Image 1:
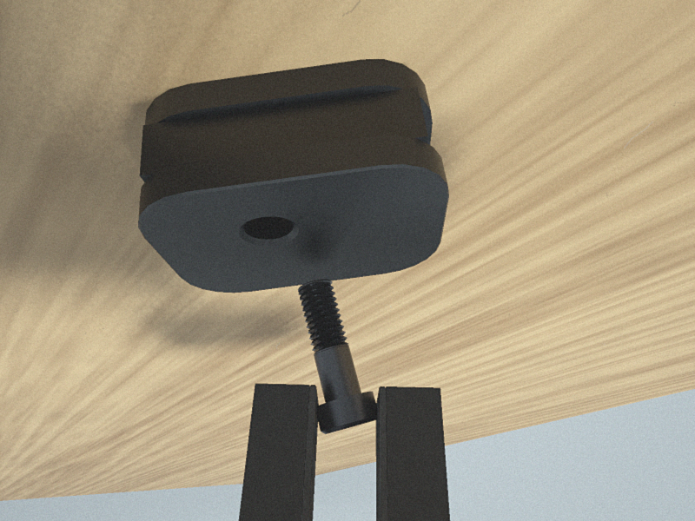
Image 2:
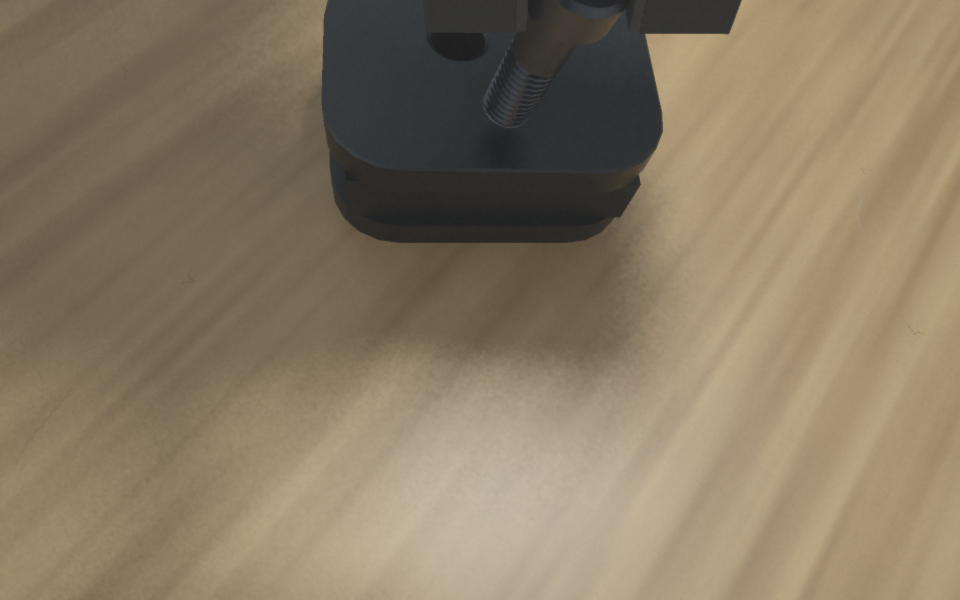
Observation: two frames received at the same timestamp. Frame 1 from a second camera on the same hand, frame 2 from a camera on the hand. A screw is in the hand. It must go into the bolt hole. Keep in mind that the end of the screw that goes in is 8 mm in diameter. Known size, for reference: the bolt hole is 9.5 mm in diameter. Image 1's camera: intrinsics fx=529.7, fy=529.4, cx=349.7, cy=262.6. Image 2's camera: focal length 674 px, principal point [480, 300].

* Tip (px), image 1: [314, 285]
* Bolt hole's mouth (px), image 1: [269, 231]
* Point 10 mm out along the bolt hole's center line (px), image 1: [271, 279]
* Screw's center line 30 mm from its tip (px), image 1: [349, 422]
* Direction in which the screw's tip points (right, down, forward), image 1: [-0.26, -0.92, 0.29]
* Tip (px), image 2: [505, 107]
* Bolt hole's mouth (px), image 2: [458, 35]
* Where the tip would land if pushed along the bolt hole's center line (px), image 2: [501, 124]
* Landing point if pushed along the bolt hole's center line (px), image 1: [313, 267]
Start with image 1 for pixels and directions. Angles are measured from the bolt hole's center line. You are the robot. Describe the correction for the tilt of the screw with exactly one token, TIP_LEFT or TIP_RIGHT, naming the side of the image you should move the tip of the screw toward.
TIP_RIGHT
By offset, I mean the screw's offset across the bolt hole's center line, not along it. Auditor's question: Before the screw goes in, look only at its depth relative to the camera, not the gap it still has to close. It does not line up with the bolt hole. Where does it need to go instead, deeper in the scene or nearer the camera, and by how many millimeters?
Nearer the camera, 17.6 mm
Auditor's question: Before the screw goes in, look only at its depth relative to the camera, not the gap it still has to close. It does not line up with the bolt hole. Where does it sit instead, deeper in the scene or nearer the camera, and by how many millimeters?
Deeper in the scene, 17.6 mm
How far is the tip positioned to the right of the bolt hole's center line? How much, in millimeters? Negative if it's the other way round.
+8.4
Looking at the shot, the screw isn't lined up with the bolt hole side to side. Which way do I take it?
Left
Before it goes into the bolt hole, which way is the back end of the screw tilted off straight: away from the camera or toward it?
The back end is tilted 7° away from the camera.
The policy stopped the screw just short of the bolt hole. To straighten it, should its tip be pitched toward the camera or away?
Its tip should be pitched away from the camera.
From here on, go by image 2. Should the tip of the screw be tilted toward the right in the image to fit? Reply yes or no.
yes
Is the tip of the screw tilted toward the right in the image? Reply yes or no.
no
